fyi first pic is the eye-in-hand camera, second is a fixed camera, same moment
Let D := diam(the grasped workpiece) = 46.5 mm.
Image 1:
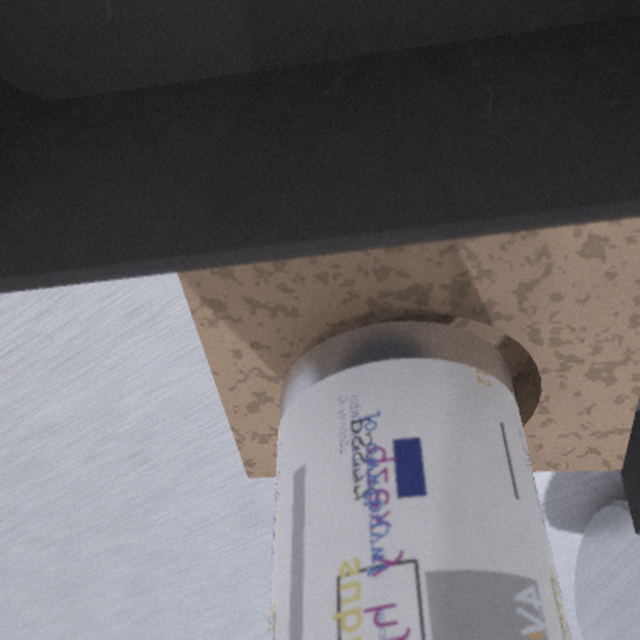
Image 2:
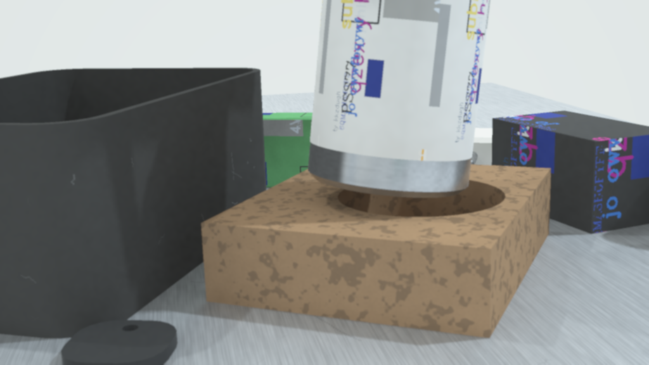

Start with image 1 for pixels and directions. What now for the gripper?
Tilt the grasped workpiece's tail end 6.3 degrees left and 4.6 degrees toward the camera, pivoting on its leading end. Move the grasped workpiece 7 mm right and 8 mm away from the camera. Then slide it straight in.
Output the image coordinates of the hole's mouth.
(428, 394)
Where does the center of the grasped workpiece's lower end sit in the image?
(396, 386)
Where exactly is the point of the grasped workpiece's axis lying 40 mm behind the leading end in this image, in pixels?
(414, 590)
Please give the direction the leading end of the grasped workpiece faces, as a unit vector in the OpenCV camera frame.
[-0.11, -0.69, 0.72]
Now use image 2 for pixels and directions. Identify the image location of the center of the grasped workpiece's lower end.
(386, 183)
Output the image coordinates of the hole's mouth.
(420, 194)
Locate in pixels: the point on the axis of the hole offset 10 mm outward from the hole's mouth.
(420, 161)
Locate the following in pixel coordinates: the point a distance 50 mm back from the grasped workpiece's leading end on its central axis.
(404, 7)
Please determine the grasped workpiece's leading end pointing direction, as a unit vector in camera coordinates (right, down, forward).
[-0.09, 0.98, 0.16]
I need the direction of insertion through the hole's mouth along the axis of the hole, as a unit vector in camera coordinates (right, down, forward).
[0.03, 0.97, 0.23]
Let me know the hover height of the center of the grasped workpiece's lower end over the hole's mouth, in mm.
5 mm
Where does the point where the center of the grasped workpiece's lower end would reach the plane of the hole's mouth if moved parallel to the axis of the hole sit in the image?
(387, 198)
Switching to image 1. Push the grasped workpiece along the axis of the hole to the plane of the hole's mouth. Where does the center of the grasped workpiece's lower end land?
(396, 369)
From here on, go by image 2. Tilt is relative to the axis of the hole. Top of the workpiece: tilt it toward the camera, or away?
Toward
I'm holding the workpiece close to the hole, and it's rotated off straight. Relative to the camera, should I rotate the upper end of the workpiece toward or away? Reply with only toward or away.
toward
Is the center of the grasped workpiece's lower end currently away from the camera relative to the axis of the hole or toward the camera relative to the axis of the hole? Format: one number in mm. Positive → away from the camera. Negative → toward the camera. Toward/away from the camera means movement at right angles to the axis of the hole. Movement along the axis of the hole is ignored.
-4
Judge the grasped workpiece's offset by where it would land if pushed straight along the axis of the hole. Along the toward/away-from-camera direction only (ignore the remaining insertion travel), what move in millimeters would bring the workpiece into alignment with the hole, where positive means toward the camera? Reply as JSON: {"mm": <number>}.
{"mm": -4}
